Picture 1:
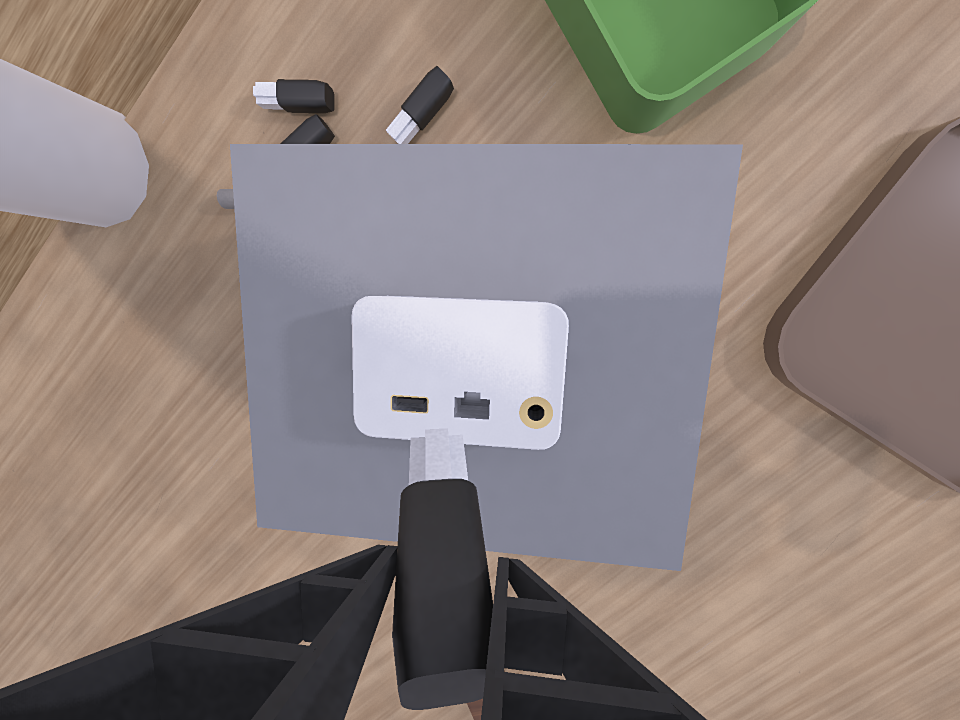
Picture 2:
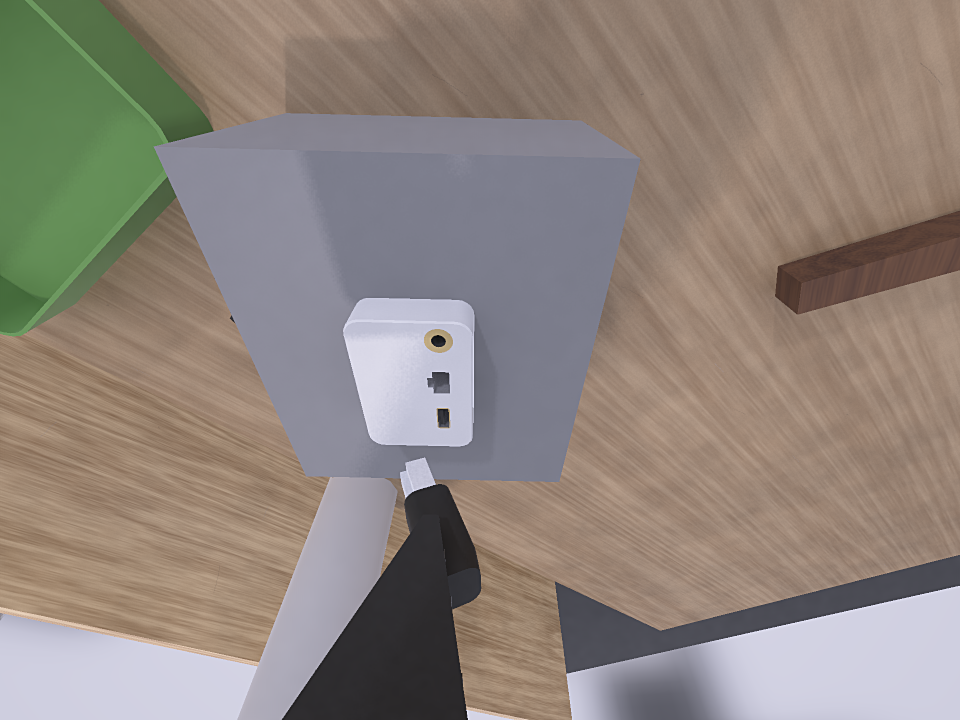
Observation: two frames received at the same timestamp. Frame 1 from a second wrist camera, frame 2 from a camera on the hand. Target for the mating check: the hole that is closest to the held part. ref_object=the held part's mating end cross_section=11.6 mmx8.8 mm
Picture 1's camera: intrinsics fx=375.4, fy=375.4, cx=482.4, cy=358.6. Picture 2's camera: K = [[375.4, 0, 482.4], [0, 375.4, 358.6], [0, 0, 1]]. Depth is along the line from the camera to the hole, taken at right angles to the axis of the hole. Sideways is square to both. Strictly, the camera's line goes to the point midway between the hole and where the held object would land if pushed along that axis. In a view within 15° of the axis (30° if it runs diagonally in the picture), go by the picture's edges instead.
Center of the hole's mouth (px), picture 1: (471,408)
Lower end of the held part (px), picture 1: (437,445)
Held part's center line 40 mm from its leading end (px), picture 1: (445,653)
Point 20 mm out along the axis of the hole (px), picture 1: (462,428)
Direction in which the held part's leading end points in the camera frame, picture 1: [-0.13, -0.54, 0.83]
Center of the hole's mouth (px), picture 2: (441,383)
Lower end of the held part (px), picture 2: (416,473)
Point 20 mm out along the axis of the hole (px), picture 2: (435,418)
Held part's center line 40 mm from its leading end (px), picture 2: (452,575)
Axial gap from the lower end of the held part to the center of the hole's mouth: 43.0 mm
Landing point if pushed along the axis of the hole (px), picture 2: (431,387)
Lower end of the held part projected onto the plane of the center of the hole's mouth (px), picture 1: (465,396)
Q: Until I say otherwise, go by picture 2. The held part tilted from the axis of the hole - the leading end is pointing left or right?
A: Left
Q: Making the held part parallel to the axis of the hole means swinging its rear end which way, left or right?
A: Left
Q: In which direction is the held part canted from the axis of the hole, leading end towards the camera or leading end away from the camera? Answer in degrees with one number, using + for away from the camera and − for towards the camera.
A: 19
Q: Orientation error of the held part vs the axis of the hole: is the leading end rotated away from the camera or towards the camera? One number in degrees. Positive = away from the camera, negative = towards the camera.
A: 19
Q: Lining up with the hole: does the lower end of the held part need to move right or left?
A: Right
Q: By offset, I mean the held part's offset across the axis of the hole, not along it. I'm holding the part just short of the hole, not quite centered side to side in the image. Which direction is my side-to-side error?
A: Leftward.
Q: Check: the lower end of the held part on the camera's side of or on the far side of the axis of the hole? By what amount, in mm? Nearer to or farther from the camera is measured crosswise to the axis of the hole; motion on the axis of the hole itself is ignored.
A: Far side, 3.1 mm
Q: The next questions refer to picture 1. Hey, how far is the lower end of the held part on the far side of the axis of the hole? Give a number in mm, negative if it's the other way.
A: -2.7
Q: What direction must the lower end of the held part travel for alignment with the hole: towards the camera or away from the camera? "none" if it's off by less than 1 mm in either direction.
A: Away
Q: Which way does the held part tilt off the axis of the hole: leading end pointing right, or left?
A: Left
